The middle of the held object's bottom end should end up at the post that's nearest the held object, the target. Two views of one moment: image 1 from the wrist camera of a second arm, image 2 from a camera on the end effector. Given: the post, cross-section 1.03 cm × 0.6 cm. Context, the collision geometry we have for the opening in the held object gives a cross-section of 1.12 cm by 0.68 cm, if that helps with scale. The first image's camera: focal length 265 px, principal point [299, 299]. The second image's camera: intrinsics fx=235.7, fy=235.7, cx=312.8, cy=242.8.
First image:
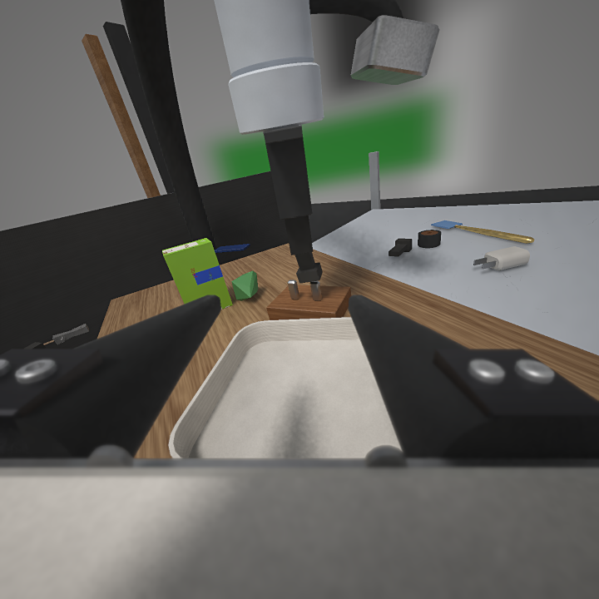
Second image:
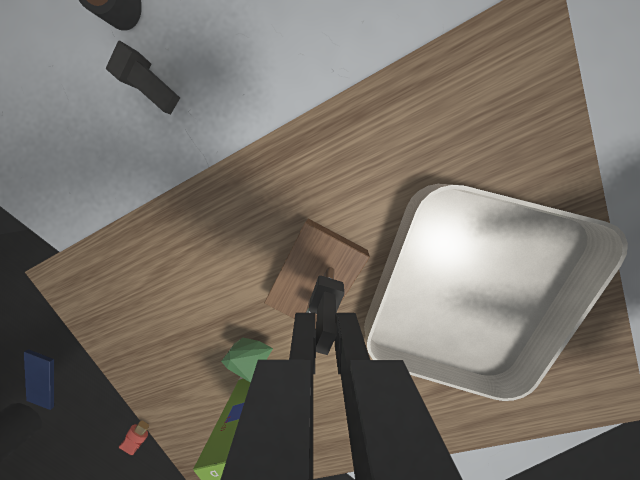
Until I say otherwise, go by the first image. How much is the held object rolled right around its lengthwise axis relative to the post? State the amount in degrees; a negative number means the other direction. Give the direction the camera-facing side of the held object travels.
10
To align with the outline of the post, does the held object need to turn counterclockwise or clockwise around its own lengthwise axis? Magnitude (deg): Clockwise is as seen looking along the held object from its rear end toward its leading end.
Clockwise, 10 degrees
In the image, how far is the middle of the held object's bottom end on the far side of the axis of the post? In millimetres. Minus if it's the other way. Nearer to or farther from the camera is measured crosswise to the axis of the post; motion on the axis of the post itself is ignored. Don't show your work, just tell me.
0.4
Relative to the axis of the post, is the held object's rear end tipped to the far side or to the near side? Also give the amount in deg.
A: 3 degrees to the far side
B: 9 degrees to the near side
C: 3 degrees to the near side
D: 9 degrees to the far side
C
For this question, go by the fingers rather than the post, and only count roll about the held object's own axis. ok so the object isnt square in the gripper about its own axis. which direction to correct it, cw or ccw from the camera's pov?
ccw
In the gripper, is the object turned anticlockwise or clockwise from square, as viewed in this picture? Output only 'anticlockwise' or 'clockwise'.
clockwise
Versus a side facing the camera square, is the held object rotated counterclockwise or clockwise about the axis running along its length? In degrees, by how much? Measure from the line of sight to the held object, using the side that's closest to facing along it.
Clockwise, 20 degrees
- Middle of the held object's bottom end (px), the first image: [311, 277]
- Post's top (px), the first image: [314, 281]
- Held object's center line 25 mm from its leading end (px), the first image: [303, 255]
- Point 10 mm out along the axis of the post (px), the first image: [313, 272]
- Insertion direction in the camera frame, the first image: [0.17, 0.87, 0.46]
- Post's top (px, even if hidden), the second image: [327, 285]
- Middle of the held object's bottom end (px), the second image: [326, 291]
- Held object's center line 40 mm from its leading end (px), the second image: [325, 337]
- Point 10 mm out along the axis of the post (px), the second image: [326, 292]
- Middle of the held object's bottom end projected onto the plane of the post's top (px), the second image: [326, 288]
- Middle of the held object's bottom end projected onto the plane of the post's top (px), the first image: [311, 281]
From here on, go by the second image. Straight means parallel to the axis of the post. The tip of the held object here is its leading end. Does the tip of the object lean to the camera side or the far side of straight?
It leans to the camera side, by 7°.
